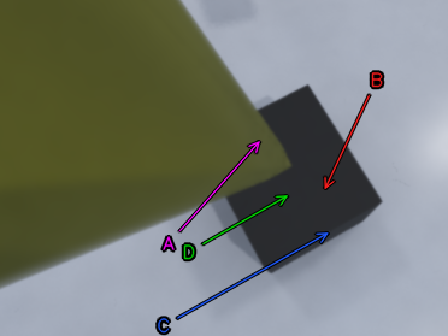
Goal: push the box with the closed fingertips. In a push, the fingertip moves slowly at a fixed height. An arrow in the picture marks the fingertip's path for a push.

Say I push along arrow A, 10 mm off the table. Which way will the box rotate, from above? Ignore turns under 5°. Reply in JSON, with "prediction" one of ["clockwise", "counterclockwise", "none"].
{"prediction": "clockwise"}
